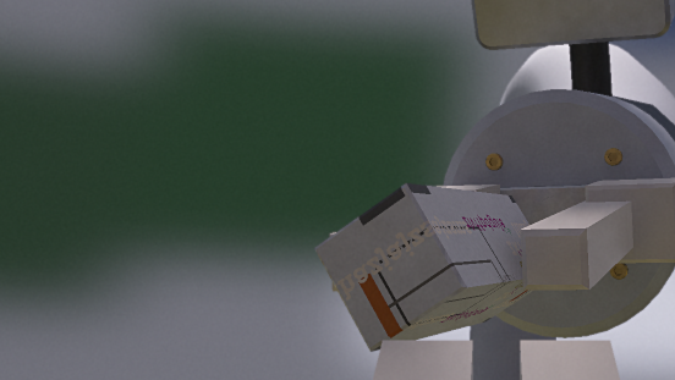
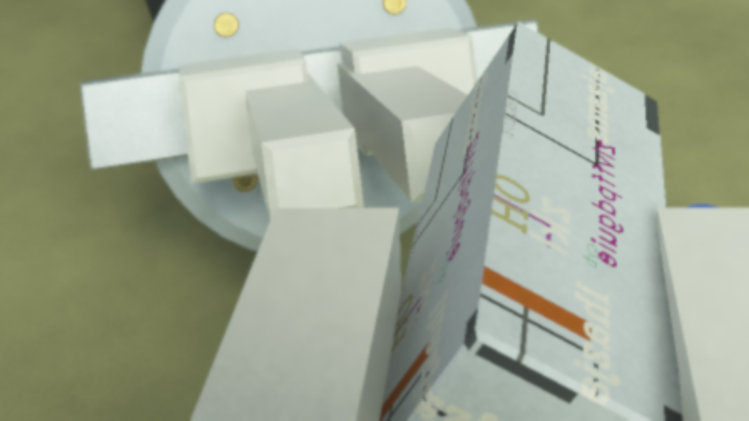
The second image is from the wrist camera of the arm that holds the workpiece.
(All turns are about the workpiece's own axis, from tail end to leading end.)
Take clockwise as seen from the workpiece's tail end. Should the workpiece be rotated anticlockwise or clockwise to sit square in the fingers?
Anticlockwise
